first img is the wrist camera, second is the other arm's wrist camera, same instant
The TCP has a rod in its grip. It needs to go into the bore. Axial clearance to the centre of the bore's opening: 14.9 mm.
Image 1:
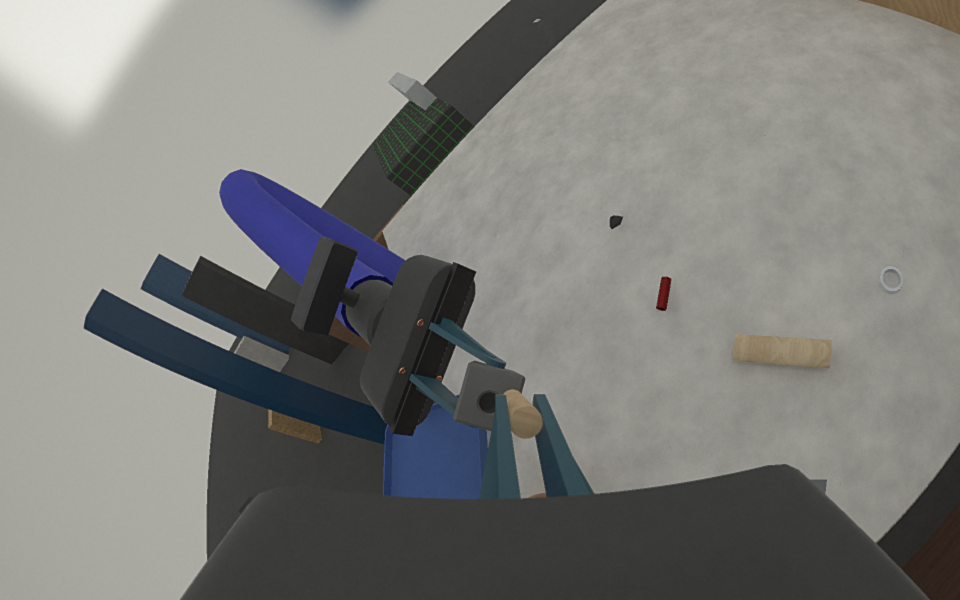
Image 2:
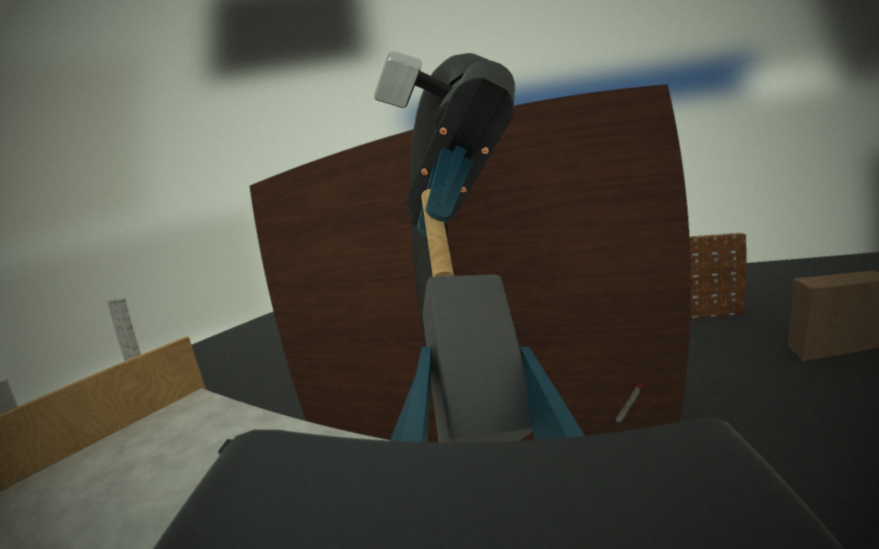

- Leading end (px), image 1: (512, 400)
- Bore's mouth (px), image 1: (489, 403)
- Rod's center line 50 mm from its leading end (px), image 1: (523, 418)
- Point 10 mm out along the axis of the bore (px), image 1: (490, 405)
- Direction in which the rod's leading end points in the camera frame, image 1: [0.01, 0.14, 0.99]
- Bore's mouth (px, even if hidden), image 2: (462, 294)
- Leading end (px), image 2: (443, 277)
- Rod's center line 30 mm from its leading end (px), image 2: (435, 230)
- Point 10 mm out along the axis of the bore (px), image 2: (459, 275)
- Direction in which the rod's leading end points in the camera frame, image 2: [0.13, 0.80, -0.59]
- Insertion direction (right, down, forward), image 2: [0.13, 0.80, -0.59]
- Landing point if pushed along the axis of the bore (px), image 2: (448, 305)
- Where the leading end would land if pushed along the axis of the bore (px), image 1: (510, 397)
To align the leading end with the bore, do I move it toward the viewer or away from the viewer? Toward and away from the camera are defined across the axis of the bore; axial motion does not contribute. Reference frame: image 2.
Toward
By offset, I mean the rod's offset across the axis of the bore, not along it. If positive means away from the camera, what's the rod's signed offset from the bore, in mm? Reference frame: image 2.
+6.8 mm
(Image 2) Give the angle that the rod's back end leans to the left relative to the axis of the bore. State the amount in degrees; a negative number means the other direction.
0
